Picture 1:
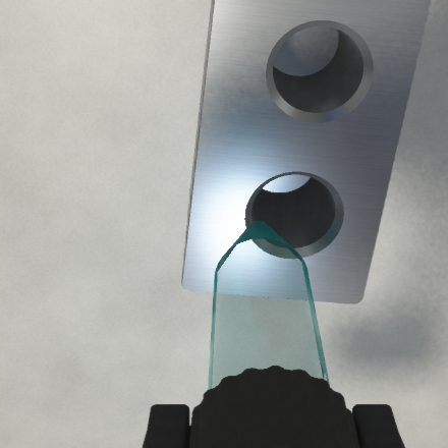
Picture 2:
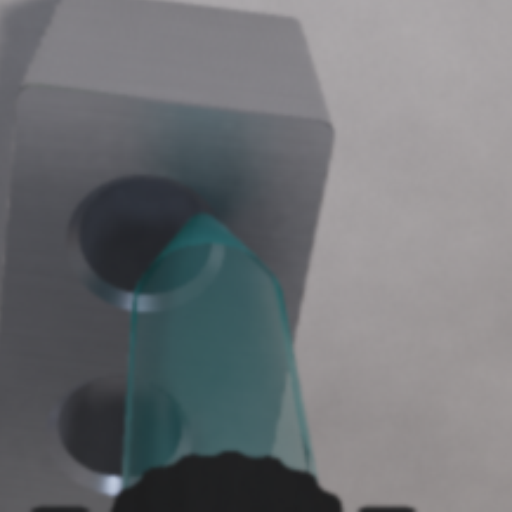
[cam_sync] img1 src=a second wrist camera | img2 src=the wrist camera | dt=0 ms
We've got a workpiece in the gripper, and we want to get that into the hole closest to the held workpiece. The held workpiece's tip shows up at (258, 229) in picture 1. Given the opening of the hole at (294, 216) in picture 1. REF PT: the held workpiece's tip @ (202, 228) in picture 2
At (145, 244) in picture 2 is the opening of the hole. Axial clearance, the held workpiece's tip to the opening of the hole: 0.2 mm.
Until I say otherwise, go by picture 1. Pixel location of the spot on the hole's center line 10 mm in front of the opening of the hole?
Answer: (299, 238)
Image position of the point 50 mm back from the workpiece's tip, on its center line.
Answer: (268, 385)
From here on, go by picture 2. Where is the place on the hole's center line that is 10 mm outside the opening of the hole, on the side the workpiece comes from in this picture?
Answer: (141, 282)
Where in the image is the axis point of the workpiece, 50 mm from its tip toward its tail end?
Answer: (219, 481)
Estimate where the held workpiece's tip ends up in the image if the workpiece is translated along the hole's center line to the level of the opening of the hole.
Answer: (202, 227)
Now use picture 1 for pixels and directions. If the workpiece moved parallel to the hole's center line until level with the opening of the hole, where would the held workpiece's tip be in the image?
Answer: (258, 228)
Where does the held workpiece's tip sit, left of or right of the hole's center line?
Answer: Left
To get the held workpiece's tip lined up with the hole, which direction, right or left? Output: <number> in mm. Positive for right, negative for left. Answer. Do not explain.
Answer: 10.5
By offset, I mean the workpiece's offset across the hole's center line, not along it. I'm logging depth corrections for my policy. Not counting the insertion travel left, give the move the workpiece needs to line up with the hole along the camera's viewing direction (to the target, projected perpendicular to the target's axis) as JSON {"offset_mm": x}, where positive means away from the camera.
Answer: {"offset_mm": -2.0}
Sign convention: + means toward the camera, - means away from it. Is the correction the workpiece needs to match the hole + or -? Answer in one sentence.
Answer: The correction is +.
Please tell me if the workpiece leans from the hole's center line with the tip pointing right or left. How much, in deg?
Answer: Right, 1.8 deg
